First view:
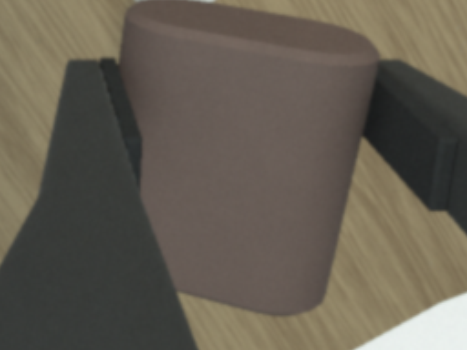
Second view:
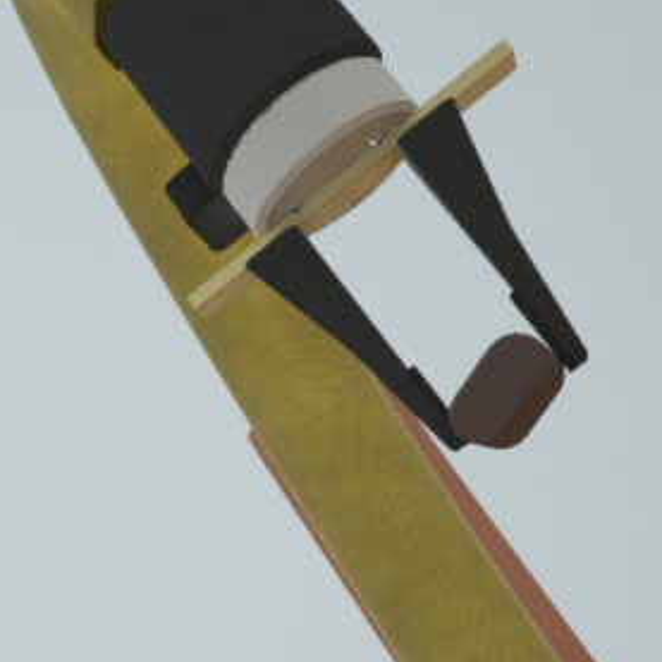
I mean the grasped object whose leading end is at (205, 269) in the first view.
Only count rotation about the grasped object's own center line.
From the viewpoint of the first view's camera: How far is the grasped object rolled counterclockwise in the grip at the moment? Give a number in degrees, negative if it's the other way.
-19.7

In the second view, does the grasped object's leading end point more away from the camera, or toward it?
toward

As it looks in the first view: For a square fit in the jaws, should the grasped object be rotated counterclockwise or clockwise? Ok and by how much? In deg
counterclockwise, 19.7°

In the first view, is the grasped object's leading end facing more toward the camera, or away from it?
away

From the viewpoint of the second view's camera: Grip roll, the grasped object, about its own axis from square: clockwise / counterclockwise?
counterclockwise
